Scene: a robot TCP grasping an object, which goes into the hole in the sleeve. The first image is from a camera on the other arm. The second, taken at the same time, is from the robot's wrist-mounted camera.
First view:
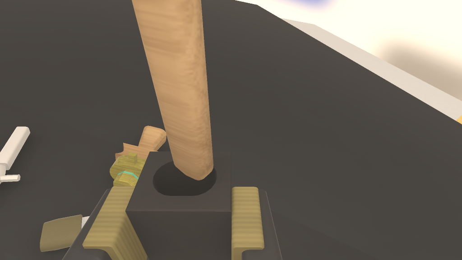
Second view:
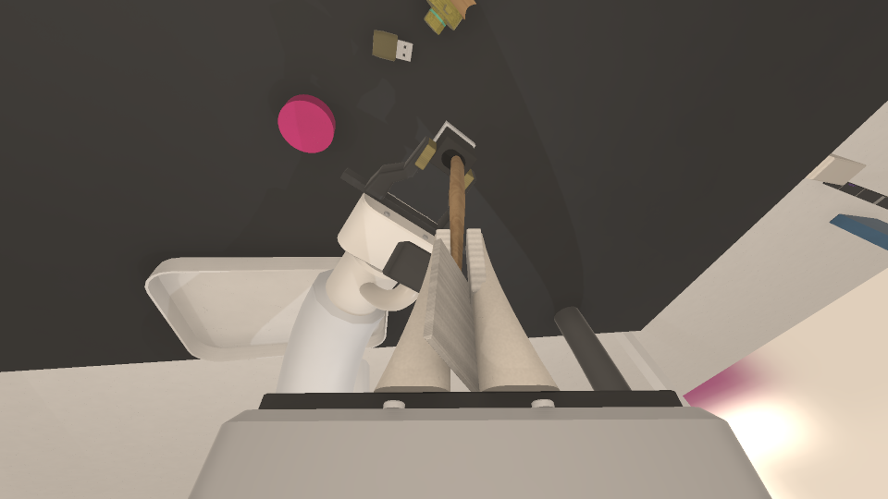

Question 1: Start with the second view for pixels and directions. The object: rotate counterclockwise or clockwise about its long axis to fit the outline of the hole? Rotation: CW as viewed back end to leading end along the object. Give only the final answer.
Counterclockwise
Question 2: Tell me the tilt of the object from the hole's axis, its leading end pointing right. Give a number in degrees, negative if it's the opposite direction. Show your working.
Leading end at (457, 161)
50 mm back along its center line: (457, 194)
If it were straight, that would be at (461, 188)
The difference has a component of 5.1 px left
At about 1.87 px/mm, that's 5.1 / 1.87 = 2.7 mm
Its back end leans asin(2.7 / 50) = 3° that way, so its leading end points right
Final answer: 3
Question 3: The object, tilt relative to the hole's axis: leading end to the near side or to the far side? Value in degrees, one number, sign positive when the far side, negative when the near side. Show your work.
Leading end at (457, 161)
50 mm back along its center line: (457, 194)
If it were straight, that would be at (461, 188)
The difference has a component of 5.4 px to the far side
At about 1.76 px/mm, that's 5.4 / 1.76 = 3.1 mm
Its back end leans asin(3.1 / 50) = 4° that way, so its leading end points to the near side
Final answer: -4
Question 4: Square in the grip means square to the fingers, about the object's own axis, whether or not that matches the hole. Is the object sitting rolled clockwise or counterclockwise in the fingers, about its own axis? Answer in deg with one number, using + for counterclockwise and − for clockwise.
25
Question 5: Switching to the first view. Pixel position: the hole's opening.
(185, 176)
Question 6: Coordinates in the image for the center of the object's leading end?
(194, 172)
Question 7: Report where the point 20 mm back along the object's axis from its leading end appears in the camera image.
(185, 116)
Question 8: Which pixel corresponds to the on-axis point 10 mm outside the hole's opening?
(180, 149)
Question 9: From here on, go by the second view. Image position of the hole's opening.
(453, 160)
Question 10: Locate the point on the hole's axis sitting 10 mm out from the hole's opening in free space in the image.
(453, 165)
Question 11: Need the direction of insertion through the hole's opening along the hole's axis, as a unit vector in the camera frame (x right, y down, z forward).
[0.00, -0.55, 0.84]
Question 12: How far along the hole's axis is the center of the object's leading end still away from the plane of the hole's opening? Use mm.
0.4 mm
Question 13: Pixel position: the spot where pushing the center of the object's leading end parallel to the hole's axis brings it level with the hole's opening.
(457, 161)
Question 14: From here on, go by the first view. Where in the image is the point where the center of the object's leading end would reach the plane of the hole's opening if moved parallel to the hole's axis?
(195, 173)
